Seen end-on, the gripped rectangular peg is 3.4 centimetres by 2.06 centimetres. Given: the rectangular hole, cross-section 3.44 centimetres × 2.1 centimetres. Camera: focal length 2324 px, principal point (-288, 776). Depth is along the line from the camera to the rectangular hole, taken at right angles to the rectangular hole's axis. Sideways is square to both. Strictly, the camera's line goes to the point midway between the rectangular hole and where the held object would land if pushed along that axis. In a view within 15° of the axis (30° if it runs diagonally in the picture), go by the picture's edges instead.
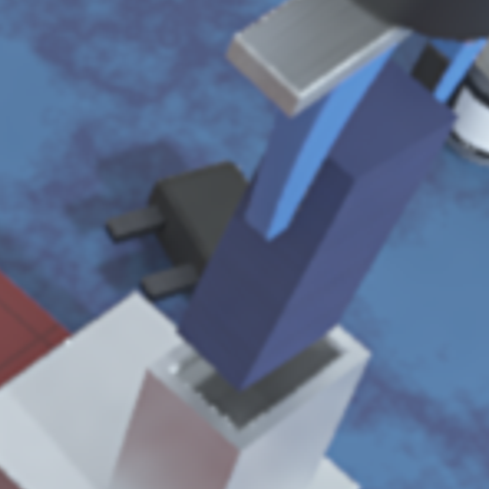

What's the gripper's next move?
Swing the gripped rectangular peg's back end 6 deg left and 6 deg toward the camera, pivoting on its tip. Move the gripped rectangular peg 3.3 mm right and 1.6 mm toward the camera. Then slide it straight in.
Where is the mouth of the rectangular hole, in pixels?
(259, 360)
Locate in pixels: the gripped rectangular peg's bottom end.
(255, 330)
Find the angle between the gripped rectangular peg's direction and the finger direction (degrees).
9
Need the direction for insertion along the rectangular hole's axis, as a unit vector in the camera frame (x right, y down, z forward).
[-0.03, 0.46, 0.89]
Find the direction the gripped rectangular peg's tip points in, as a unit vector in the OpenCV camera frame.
[-0.17, 0.50, 0.85]
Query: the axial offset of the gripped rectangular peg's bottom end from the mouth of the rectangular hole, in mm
7.5
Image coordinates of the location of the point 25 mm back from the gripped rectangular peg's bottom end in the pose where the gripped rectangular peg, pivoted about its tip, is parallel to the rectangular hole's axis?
(282, 258)
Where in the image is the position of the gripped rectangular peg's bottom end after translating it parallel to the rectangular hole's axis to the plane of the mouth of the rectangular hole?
(247, 350)
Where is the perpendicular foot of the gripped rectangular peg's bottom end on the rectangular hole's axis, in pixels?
(267, 340)
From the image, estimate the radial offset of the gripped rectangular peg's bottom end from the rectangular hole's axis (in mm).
3.7
